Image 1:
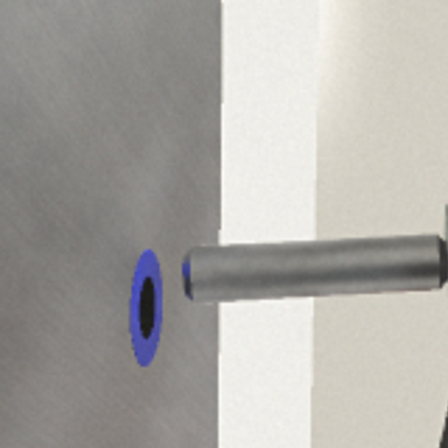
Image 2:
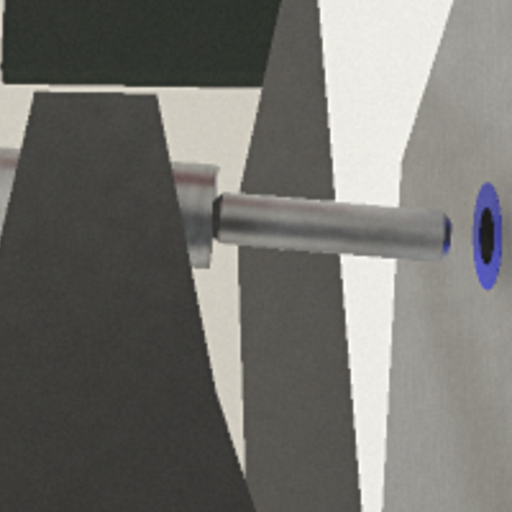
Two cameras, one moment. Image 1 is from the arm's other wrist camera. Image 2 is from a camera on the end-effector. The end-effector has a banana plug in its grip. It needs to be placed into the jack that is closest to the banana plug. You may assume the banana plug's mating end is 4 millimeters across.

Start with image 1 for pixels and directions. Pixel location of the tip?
(185, 275)
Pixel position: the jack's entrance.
(146, 307)
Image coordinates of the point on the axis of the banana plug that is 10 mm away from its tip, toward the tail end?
(332, 267)
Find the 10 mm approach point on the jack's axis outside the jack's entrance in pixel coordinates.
(293, 309)
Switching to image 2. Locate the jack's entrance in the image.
(487, 236)
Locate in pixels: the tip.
(448, 237)
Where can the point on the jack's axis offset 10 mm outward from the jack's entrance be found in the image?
(354, 234)
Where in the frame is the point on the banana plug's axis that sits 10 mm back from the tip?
(317, 226)
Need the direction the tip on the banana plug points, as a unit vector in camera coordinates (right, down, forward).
[0.99, 0.08, -0.10]
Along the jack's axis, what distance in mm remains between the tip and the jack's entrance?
2 mm
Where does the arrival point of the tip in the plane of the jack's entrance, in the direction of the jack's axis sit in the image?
(478, 237)
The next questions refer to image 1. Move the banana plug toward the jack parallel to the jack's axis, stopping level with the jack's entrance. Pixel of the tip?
(151, 275)
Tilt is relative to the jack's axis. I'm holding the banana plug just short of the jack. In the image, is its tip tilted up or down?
Down
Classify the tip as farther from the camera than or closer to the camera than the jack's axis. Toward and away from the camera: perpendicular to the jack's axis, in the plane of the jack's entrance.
farther
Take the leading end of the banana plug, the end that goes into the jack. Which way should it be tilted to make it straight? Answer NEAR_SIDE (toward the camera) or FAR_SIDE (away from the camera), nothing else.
FAR_SIDE
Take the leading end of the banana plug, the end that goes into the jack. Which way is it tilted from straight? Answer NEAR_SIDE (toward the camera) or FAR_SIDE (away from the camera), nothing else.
NEAR_SIDE
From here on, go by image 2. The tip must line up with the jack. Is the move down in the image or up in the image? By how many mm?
0 mm
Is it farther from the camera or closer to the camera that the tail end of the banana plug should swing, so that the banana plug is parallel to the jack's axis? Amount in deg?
7° closer
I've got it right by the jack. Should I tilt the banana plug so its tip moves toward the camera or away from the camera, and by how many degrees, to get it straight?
Tip away from the camera, 7°
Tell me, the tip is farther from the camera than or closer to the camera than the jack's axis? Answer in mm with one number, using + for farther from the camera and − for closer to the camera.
2
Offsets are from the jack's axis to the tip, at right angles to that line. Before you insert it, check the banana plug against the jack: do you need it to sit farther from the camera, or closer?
Closer
